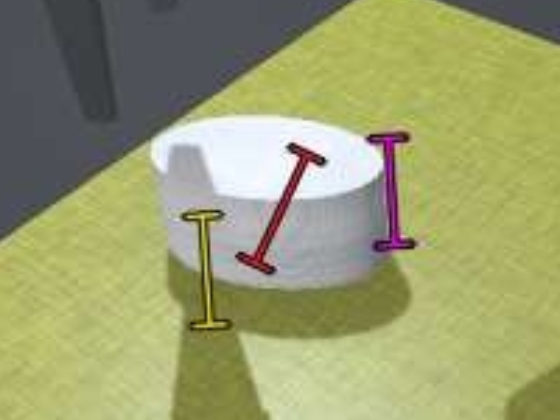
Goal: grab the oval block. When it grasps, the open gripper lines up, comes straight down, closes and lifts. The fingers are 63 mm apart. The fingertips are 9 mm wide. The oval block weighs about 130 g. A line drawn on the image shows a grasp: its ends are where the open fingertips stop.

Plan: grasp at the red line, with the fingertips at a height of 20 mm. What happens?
It's held firmly, and lifts cleanly.
